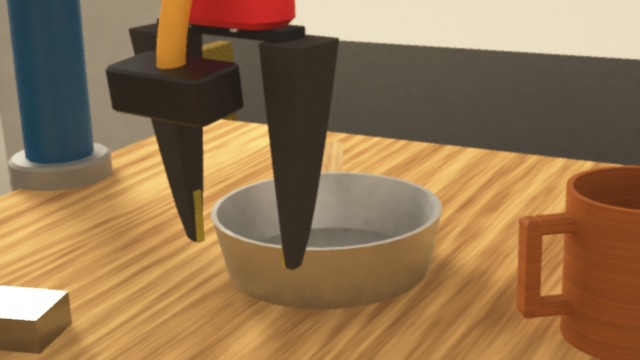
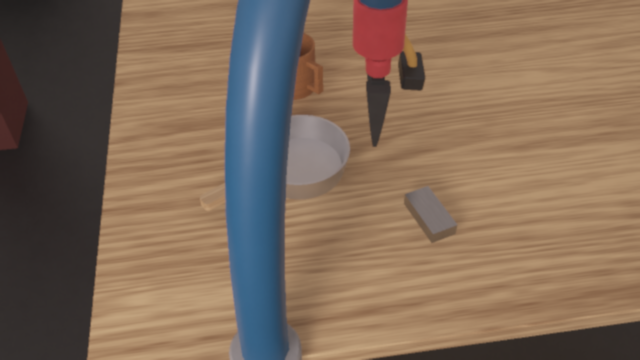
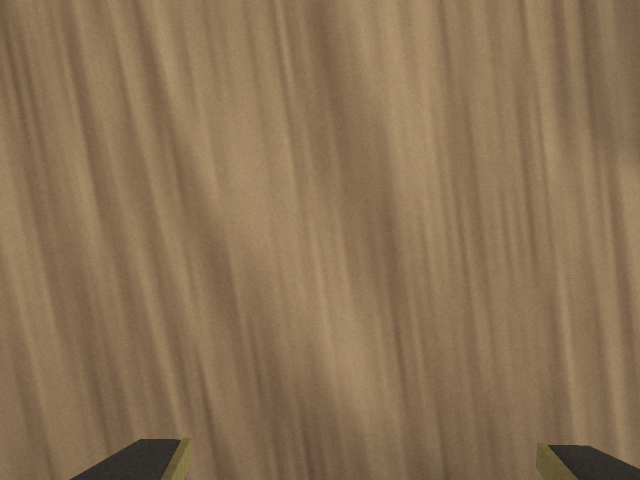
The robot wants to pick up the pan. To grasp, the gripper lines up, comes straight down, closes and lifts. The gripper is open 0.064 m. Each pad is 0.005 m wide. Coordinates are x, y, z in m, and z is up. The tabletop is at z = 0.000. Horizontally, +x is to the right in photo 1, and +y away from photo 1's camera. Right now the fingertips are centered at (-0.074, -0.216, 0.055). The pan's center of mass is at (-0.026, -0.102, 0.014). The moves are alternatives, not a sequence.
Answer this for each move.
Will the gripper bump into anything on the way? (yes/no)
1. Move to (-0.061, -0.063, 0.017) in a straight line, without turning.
yes
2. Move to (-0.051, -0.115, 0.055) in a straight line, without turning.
no
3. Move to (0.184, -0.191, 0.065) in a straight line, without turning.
yes
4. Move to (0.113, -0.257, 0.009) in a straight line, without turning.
yes
